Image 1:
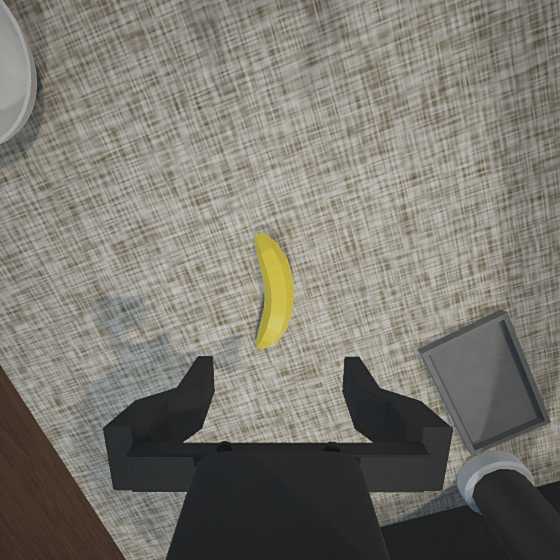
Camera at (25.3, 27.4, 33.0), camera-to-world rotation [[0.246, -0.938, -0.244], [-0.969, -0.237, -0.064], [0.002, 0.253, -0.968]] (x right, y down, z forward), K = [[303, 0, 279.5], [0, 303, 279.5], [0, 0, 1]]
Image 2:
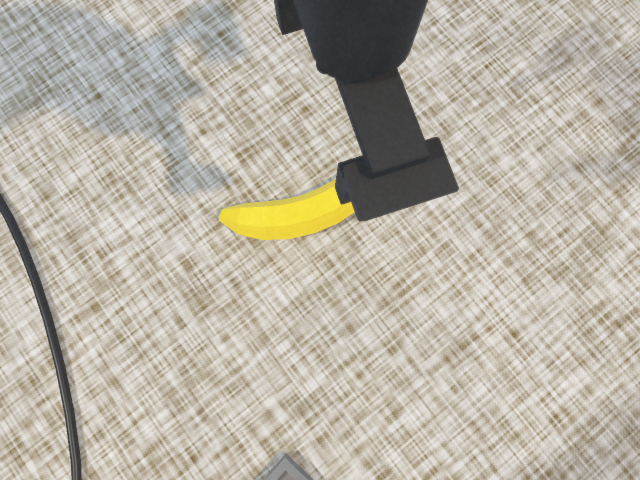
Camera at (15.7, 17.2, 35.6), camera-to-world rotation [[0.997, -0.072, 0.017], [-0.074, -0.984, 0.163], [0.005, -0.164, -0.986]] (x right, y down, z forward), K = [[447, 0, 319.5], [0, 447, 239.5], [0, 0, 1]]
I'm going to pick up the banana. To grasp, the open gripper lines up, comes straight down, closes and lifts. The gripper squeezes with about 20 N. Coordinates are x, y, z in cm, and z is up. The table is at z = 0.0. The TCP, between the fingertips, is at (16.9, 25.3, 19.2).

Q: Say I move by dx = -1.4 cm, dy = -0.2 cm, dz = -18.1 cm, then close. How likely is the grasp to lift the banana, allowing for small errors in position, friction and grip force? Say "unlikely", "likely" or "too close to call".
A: likely
